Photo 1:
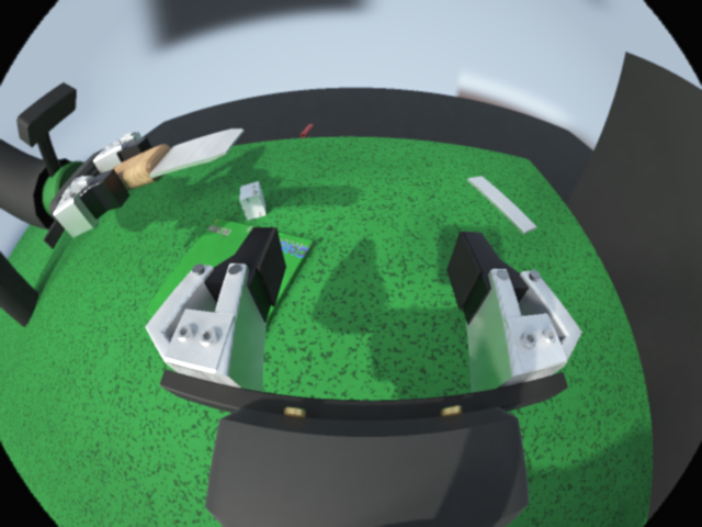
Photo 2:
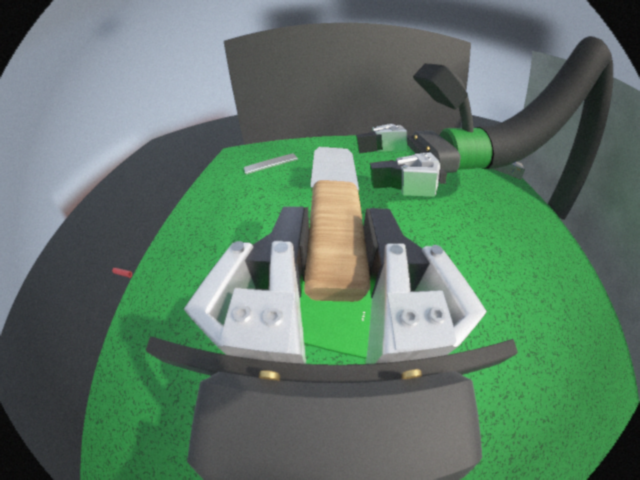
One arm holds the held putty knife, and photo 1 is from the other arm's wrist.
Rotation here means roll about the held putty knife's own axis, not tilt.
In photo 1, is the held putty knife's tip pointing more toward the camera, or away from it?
Toward
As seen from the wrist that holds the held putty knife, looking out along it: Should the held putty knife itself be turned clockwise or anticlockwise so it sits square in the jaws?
Anticlockwise
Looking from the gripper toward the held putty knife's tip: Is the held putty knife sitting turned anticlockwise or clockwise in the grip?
Clockwise
